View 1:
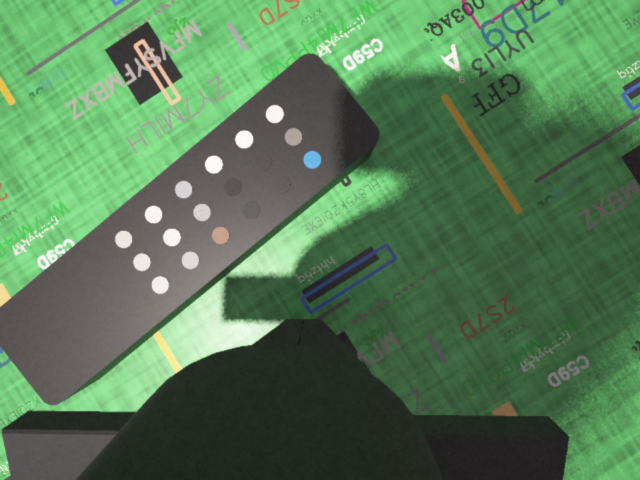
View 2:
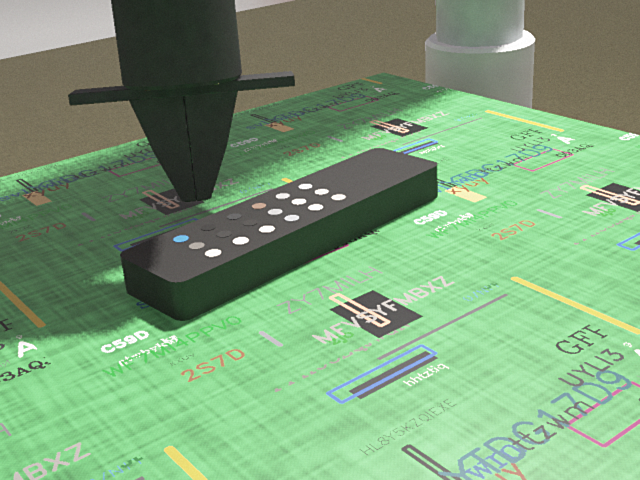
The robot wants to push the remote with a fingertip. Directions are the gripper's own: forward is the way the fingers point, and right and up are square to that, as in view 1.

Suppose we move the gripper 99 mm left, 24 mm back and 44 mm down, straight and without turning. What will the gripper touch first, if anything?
Nothing

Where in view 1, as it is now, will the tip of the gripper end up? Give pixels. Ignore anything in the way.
(43, 466)
